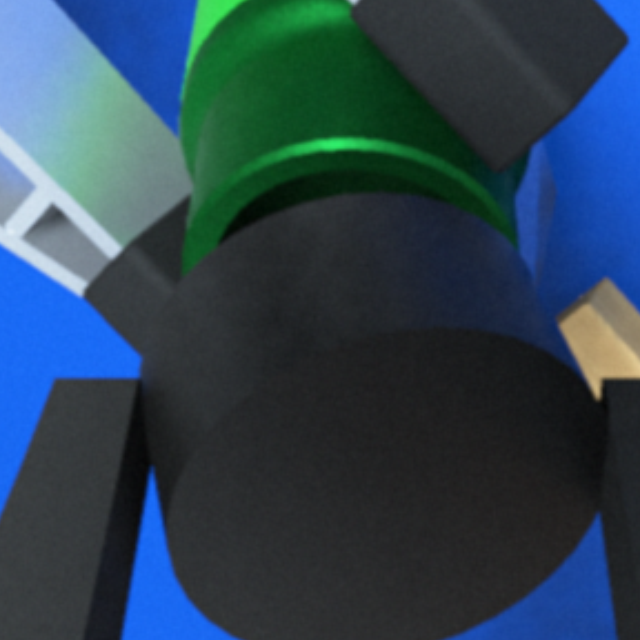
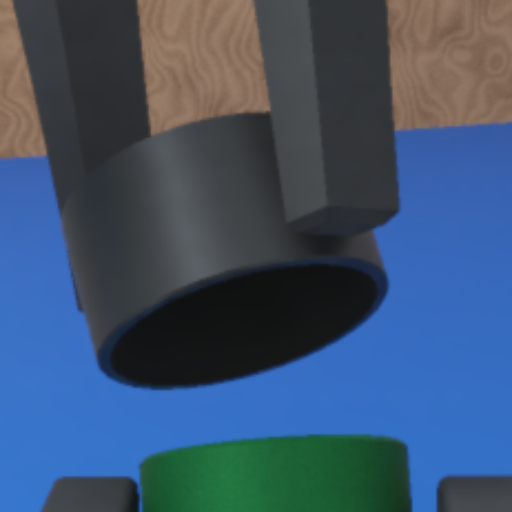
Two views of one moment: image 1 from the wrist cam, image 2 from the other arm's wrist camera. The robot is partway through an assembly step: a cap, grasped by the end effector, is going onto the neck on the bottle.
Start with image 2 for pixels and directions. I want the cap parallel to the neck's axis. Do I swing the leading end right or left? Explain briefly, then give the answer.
Leading end at (244,329)
10 mm back along its center line: (222,251)
If it were straight, that would be at (238,243)
The difference has a component of 17.5 px left
At about 8.65 px/mm, that's 17.5 / 8.65 = 2.0 mm
Its back end leans asin(2.0 / 10) = 12° that way, so its leading end points right
So: Left

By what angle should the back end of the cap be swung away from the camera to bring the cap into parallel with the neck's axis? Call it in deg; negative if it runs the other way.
-9

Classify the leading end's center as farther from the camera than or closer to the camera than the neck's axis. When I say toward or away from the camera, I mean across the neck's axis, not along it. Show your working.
Image 2: leading end at (244,329), neck at (273,452)
Image 1: leading end at (345,364), neck at (351,280)
Let g be the gap along the axis, d the offset away from image 2's camera, and s the offset to the right in image 2
s ≈ -2.3 mm
In image 2 it looks 14.2 mm out along the axis: 0.99 g - 0.11 d = 14.2
In image 1 it looks -0.3 mm across the axis (right is positive): 0.81 d - 0.58 s = -0.3
Solving: g = 14.1 mm, d = -2.0 mm
So: Closer
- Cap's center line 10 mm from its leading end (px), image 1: (373,444)
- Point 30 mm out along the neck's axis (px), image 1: (343,535)
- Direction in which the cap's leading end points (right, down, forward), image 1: [-0.24, -0.62, 0.74]
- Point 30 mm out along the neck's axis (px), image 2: (255,196)
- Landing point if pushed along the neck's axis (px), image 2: (253,451)
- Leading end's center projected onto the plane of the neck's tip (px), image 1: (349,255)
